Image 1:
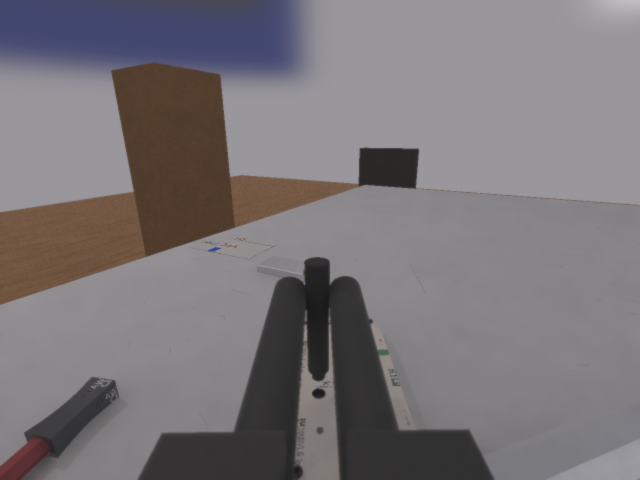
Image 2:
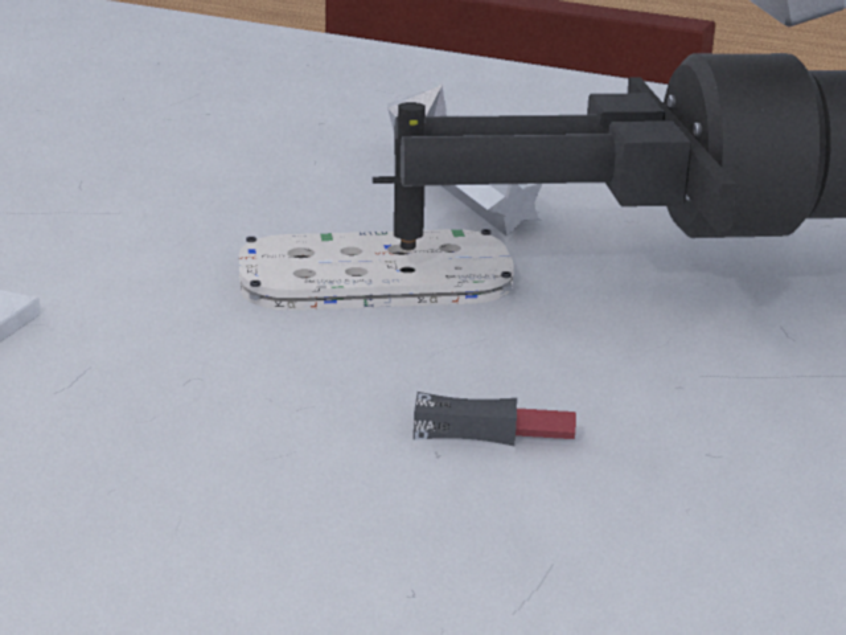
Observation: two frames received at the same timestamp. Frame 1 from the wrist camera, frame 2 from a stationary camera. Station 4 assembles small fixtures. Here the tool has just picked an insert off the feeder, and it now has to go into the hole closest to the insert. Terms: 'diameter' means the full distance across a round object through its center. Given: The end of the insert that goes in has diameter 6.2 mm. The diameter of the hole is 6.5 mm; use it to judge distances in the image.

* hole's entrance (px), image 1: [318, 393]
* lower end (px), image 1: [318, 376]
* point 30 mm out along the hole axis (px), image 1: [318, 338]
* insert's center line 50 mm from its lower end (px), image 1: [317, 277]
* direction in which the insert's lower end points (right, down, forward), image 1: [0.01, 0.95, 0.31]
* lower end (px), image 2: [408, 247]
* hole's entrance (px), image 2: [407, 270]
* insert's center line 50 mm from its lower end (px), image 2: [411, 124]
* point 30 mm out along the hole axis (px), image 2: [409, 198]
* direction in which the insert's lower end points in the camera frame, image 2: [-0.03, 0.90, 0.44]
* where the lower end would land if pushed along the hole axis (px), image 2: [407, 270]
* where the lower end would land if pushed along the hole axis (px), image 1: [318, 393]
